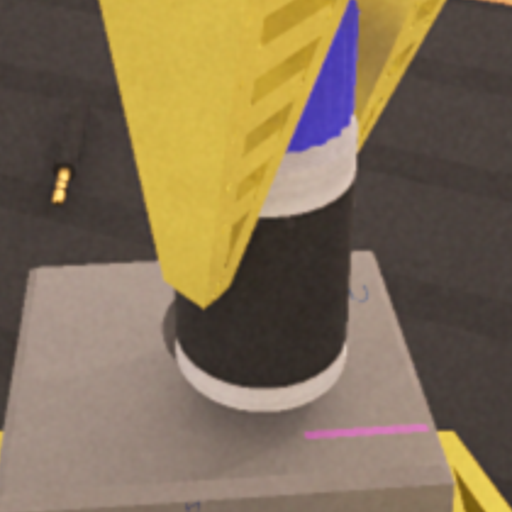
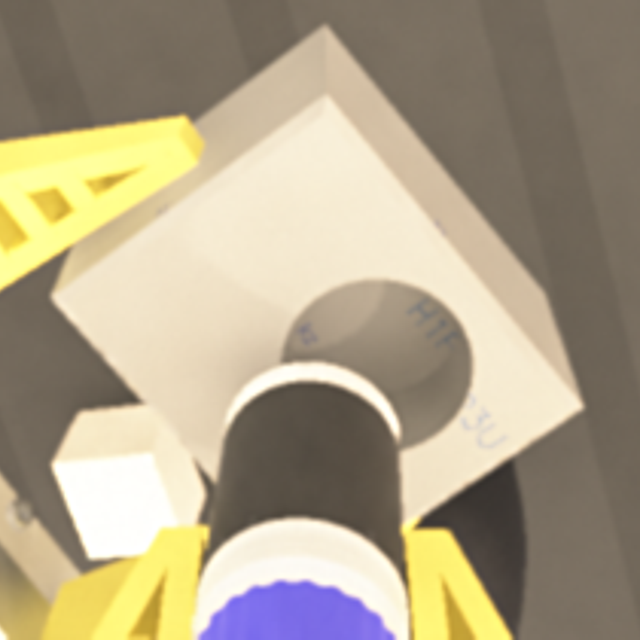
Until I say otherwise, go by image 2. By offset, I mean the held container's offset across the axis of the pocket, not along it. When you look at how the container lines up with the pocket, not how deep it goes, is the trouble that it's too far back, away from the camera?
Yes

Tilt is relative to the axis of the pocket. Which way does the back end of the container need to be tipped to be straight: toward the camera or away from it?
The back end needs to be tipped toward the camera.

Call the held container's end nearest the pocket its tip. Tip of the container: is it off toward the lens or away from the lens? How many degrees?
Toward the lens, 2°

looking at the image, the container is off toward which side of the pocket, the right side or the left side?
the left side

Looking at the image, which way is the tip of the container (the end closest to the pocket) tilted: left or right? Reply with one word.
right

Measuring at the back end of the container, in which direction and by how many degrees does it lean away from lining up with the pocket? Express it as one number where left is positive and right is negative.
+2°
